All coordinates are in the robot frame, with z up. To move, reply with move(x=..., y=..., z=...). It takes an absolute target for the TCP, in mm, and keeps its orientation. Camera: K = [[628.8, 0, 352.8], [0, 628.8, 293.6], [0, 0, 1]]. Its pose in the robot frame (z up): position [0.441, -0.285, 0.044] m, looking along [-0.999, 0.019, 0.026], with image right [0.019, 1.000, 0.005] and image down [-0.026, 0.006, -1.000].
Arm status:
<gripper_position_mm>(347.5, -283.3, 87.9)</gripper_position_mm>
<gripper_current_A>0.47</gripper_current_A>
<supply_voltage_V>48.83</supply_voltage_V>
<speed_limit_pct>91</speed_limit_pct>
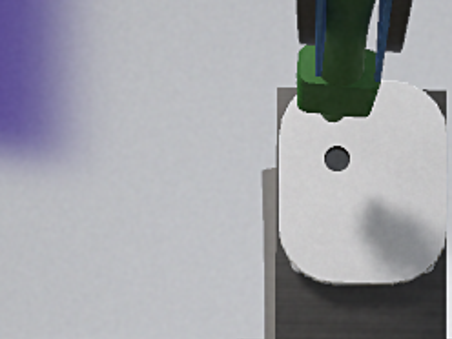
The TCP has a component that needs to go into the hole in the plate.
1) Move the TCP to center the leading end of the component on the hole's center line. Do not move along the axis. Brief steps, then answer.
Now at (347.5, -283.3, 87.9)
Move by (0.0, 1.2, -3.1)
x: 347.5 + 0.0 = 347.5
y: -283.3 + 1.2 = -282.1
z: 87.9 - 3.1 = 84.8
Answer: move(x=347.5, y=-282.1, z=84.8)
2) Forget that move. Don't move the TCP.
move(x=347.5, y=-283.3, z=87.9)
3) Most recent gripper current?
0.47 A
